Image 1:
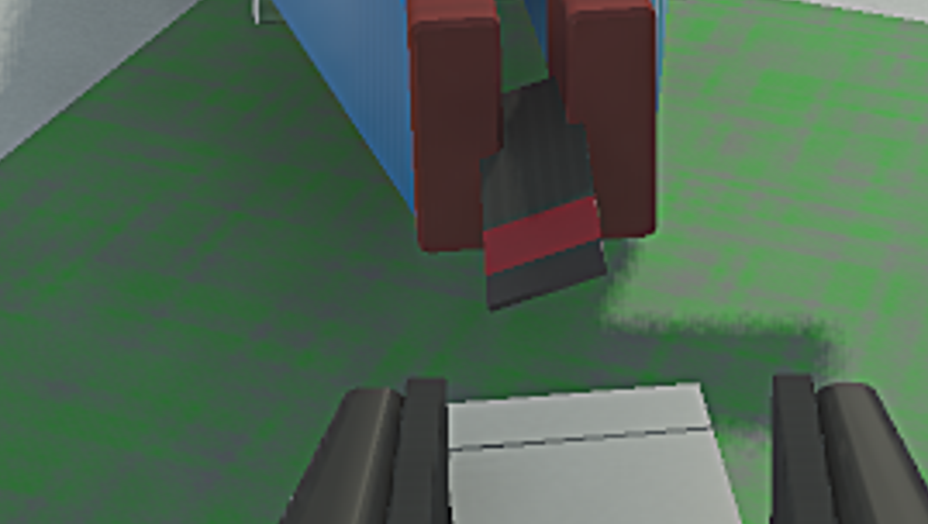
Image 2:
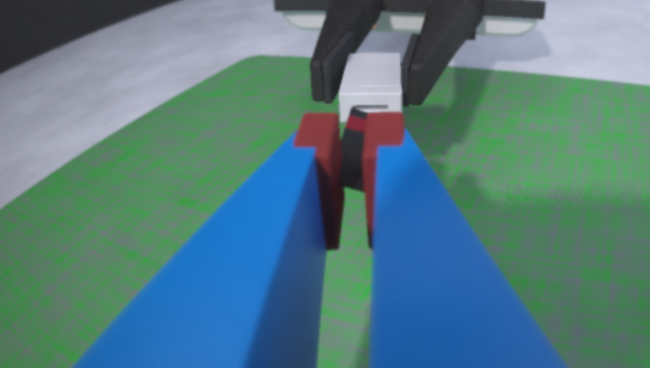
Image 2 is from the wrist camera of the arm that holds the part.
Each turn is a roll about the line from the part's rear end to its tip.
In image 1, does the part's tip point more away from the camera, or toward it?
toward

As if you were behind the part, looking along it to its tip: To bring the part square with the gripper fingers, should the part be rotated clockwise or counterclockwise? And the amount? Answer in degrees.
counterclockwise, 18°
